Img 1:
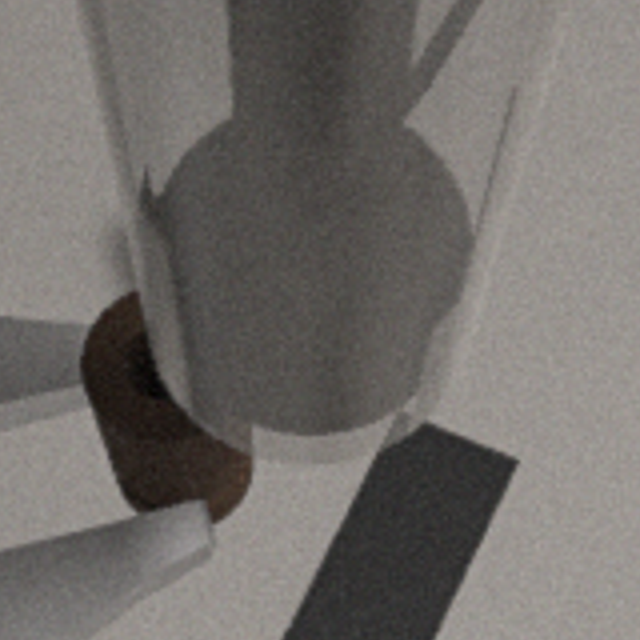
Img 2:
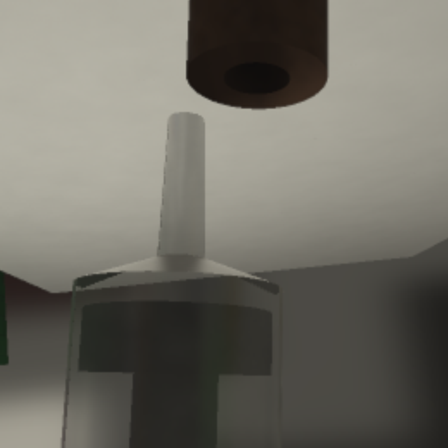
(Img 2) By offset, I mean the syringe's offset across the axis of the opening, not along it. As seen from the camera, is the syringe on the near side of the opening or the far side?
far

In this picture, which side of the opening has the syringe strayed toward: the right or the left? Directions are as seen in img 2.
It has strayed toward the left.

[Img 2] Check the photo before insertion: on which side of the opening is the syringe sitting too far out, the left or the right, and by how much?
The left, 7 mm

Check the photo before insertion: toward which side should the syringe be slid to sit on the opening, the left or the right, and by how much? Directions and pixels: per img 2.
The right, 7 mm
